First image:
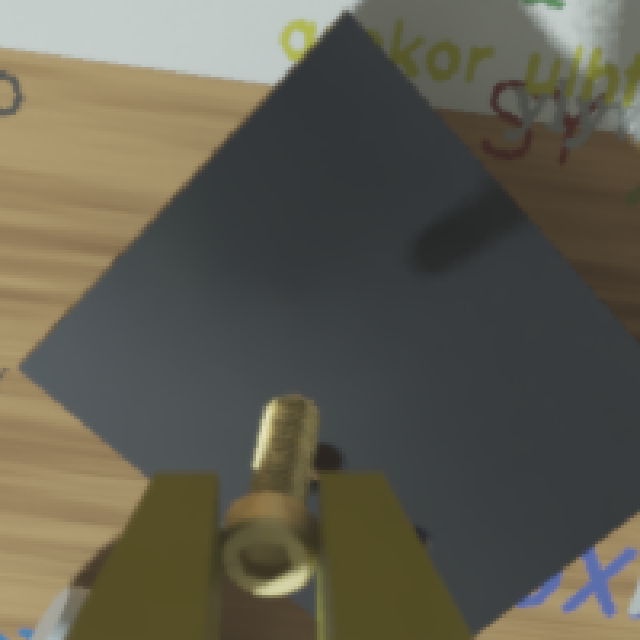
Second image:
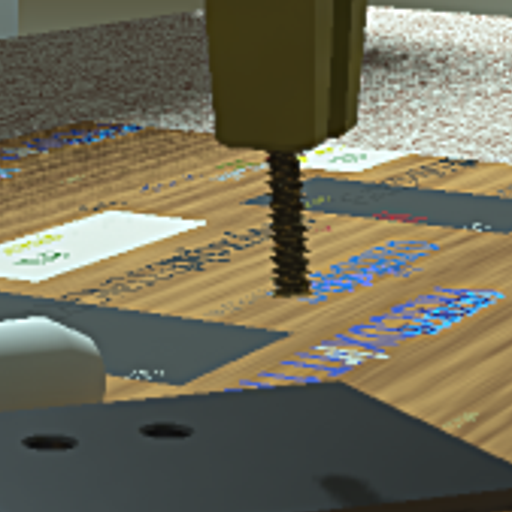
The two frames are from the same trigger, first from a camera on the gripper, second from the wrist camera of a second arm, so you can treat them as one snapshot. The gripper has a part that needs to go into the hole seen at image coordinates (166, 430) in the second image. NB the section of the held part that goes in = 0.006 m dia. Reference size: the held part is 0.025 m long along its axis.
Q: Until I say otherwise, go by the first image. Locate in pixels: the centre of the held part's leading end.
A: (293, 417)

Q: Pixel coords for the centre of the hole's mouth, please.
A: (318, 468)

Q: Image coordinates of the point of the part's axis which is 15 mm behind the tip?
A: (277, 497)

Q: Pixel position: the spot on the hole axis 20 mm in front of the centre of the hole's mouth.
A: (324, 545)

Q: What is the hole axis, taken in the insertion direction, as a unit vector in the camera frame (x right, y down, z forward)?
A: [0.00, -0.53, 0.85]

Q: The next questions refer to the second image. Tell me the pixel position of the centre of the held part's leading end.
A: (292, 296)

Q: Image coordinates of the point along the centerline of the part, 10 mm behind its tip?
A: (287, 223)

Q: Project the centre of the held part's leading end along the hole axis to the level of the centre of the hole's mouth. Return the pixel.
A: (287, 437)

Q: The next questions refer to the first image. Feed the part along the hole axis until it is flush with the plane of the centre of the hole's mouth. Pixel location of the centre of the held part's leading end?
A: (290, 350)

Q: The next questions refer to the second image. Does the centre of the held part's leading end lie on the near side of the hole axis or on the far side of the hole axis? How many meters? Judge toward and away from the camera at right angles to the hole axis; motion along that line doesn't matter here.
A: 0.0013 m to the near side

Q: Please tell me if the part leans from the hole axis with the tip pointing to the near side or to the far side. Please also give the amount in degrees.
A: 9.0 degrees to the near side

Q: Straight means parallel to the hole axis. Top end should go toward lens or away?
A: toward

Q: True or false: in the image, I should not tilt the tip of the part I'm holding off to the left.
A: False

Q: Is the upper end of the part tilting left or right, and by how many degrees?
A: Left, 5.4 degrees
